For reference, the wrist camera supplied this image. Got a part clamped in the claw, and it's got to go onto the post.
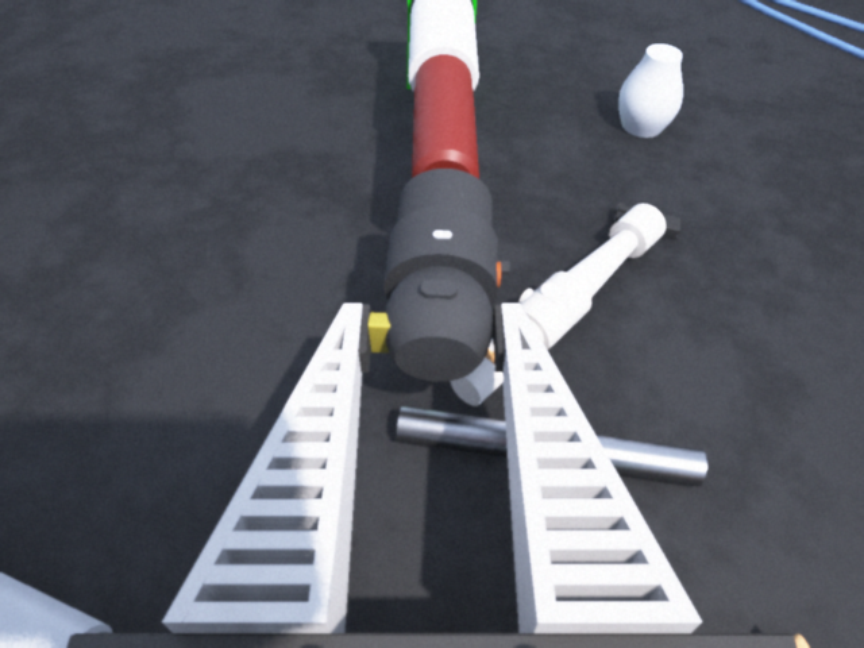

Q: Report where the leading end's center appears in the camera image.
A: (446, 202)
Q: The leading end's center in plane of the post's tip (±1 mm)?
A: No
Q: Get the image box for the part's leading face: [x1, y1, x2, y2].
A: [400, 167, 492, 234]
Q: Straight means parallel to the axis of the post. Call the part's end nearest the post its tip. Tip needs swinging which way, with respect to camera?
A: Away from the camera.
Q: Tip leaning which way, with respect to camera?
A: Toward the camera.
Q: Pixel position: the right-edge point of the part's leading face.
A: (492, 203)
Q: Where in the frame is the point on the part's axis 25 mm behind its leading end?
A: (441, 272)
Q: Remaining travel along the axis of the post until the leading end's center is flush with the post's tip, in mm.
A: 9.2 mm
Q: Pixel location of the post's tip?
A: (445, 182)
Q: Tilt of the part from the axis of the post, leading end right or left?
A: Right
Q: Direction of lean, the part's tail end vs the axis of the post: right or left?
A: Left
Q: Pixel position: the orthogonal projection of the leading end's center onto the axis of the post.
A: (446, 203)
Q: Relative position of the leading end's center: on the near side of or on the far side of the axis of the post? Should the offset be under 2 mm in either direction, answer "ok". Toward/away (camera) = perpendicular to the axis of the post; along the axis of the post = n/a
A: ok
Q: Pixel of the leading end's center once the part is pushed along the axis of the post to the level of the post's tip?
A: (445, 181)
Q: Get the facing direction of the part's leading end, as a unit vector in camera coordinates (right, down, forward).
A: [0.06, -0.82, 0.58]
